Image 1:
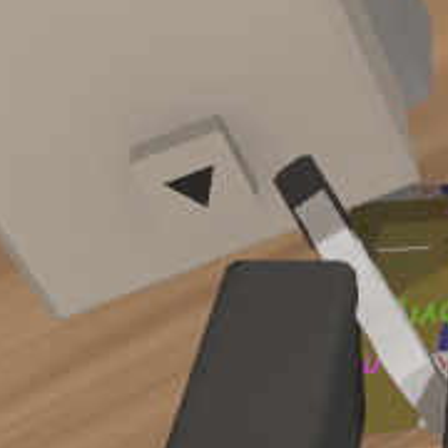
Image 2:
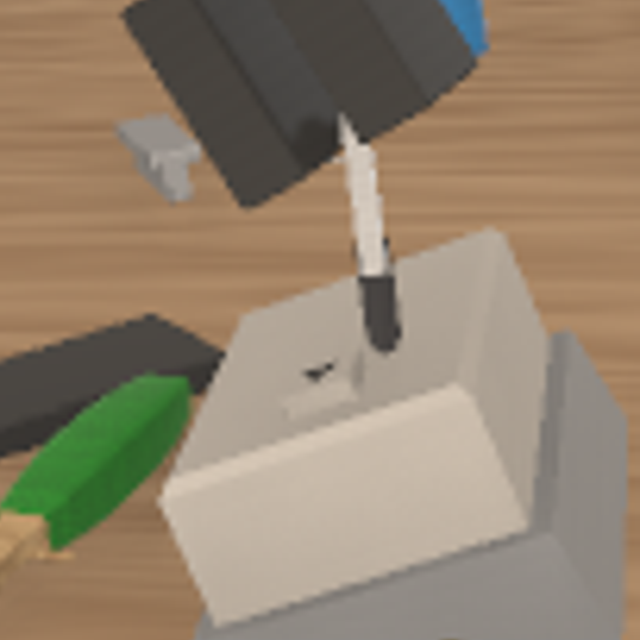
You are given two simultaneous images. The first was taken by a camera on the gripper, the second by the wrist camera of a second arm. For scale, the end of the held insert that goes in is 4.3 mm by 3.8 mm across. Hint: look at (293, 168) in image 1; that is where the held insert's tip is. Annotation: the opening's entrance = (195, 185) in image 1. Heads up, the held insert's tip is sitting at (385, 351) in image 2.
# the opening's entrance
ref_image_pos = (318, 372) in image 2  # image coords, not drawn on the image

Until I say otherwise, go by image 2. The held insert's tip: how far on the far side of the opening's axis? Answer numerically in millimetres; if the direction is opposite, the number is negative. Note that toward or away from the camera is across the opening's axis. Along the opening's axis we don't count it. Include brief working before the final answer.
Image 2: leading end at (385, 351), opening at (318, 372)
Image 1: leading end at (293, 168), opening at (195, 185)
Let g be the gap along the axis, d the offset away from image 2's camera, and s the offset to the right in image 2
s ≈ 8.6 mm
In image 2 it looks -1.0 mm out along the axis: 0.95 g + 0.31 d = -1.0
In image 1 it looks -1.3 mm out along the axis: 0.61 g - 0.61 d - 0.51 s = -1.3
Solving: g = 0.5 mm, d = -4.6 mm
Final answer: -4.6
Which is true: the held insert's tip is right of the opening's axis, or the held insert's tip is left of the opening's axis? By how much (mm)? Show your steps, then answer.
Leading end at (385, 351), opening at (318, 372)
Gap along the axis ≈ 0.5 mm
Pushed straight in, it lands at (387, 354)
Its miss has a component of 69.5 px right
Scale that way ≈ 8.08 px/mm
Offset = 69.5 / 8.08 = 8.6 mm
Final answer: Right, 8.6 mm
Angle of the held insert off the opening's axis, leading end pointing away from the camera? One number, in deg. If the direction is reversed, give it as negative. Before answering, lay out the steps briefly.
If it were straight, the held insert would be seen about 72° from end-on
It's seen about 70° from end-on
Its rear end leans 72 - 70 = 2° toward the camera, so its leading end points away from the camera
Final answer: 2
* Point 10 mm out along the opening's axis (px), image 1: (193, 253)
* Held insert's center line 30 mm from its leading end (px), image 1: (400, 345)
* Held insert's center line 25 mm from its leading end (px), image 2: (359, 156)
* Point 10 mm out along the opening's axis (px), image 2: (287, 301)
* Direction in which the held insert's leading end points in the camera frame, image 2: [0.14, 0.97, 0.19]
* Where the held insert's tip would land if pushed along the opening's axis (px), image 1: (293, 166)
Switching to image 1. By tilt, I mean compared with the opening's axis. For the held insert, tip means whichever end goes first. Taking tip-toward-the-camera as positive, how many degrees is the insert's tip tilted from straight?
-7 degrees
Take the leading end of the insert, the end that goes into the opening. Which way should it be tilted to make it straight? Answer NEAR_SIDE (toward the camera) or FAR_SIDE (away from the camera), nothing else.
NEAR_SIDE
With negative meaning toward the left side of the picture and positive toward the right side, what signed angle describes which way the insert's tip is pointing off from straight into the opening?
-14°
